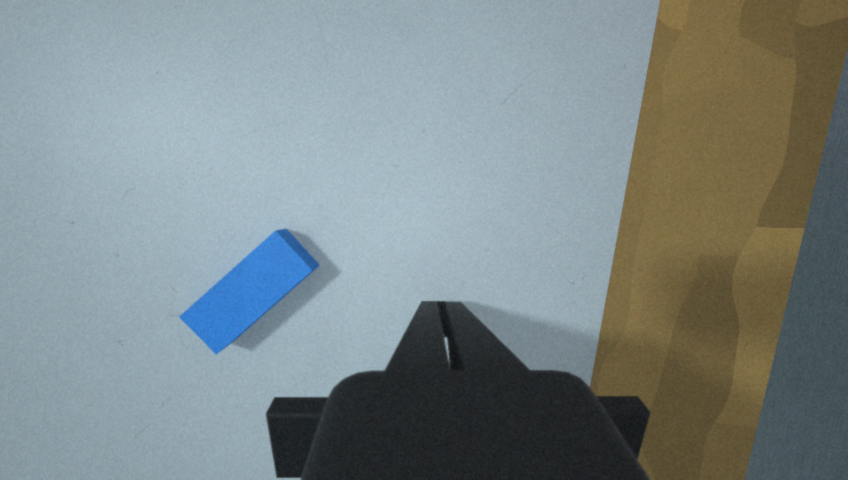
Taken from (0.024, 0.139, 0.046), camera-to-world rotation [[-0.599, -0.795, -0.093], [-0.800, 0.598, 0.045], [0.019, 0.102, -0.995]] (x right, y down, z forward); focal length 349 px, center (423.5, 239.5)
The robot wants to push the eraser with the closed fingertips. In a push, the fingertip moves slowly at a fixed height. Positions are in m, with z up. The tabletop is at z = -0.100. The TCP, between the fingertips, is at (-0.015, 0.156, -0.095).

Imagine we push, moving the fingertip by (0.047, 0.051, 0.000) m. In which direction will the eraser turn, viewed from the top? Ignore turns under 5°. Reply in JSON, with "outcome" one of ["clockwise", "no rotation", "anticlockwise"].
{"outcome": "anticlockwise"}

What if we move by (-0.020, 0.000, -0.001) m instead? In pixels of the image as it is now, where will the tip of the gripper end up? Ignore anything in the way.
(468, 341)

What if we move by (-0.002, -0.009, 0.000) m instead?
(461, 296)

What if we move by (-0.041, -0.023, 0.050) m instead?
(606, 422)

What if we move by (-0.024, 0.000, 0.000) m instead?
(474, 349)
